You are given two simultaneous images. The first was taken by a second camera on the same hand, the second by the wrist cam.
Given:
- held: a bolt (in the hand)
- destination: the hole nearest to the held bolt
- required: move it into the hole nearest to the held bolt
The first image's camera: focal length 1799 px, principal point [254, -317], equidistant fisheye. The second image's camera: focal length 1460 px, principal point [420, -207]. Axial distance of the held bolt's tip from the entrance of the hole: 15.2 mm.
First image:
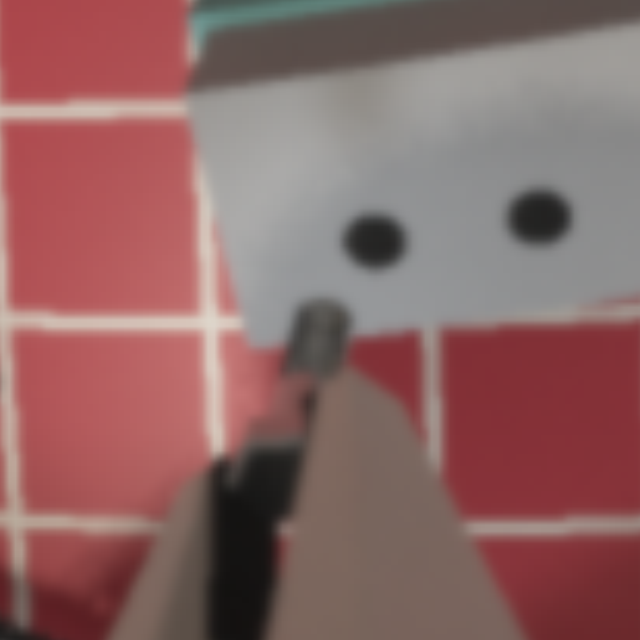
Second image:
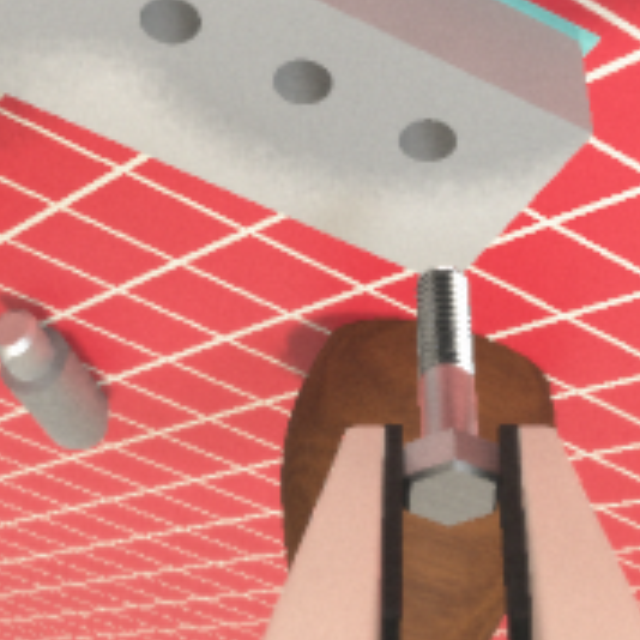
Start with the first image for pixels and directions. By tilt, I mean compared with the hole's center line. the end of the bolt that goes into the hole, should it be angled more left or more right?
left

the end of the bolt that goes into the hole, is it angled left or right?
right
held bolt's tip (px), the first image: [324, 321]
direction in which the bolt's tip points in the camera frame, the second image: [-0.03, -0.53, 0.85]
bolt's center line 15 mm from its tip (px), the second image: [448, 426]
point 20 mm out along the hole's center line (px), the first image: [357, 369]
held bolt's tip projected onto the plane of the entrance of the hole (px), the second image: [440, 163]
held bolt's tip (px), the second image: [442, 282]
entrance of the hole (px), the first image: [374, 242]
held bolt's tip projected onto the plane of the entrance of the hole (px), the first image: [340, 227]

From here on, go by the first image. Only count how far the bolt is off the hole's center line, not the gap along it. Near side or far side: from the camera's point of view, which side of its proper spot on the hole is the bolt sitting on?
Near side

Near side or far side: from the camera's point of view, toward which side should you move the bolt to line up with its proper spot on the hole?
Far side
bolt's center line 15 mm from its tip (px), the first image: [298, 430]
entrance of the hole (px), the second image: [427, 141]
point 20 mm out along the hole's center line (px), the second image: [428, 301]

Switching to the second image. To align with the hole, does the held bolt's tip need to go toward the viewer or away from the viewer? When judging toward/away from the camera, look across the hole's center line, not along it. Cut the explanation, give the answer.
toward

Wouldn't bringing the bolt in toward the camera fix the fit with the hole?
Yes
